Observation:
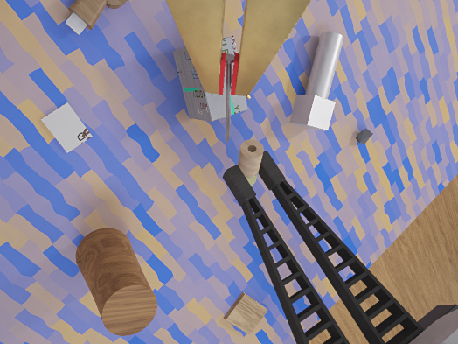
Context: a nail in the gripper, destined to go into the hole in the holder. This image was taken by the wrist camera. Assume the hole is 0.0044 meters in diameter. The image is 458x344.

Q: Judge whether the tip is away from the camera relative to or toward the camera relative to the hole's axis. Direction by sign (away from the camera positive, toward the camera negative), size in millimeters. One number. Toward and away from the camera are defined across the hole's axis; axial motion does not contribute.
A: 0.8
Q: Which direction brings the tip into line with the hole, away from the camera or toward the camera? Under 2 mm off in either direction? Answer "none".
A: none
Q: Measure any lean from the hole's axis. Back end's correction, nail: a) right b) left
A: a
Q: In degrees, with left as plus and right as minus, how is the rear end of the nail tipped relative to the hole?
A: +3.6°
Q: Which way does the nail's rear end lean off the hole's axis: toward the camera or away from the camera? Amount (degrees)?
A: Away, 4.6°
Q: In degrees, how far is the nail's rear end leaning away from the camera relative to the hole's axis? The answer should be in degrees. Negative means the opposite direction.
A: 4.6
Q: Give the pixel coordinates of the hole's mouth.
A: [252, 148]
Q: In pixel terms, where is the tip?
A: [227, 142]
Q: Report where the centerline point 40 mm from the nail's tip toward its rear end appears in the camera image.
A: [229, 73]
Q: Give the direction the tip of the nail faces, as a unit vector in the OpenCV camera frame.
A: [0.02, 0.58, 0.81]
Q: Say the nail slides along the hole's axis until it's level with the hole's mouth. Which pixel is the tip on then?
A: [227, 143]
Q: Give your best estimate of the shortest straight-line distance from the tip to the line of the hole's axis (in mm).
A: 12.6 mm
